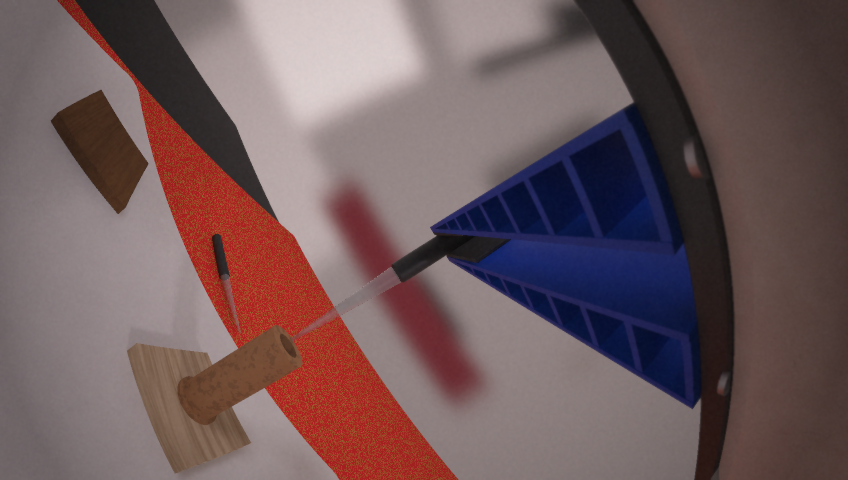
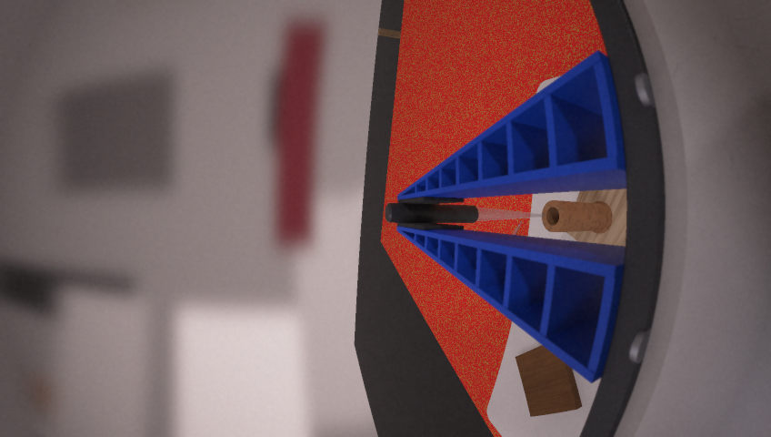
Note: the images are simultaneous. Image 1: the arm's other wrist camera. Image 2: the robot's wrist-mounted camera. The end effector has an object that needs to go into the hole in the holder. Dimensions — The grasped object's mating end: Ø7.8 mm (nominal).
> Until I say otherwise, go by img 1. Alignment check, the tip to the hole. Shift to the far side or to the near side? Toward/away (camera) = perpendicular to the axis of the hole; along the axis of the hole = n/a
Near side

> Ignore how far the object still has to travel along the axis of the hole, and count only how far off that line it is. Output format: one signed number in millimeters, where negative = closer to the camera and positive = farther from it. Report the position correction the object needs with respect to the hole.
-8
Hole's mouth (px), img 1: (288,345)
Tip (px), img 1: (291,339)
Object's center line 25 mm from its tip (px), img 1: (339,310)
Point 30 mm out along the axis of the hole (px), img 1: (348,308)
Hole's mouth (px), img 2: (552,216)
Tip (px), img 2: (543,215)
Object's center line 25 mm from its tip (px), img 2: (514,214)
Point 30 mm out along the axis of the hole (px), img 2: (517,215)
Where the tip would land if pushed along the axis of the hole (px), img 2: (543,215)
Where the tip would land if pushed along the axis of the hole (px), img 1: (291,340)
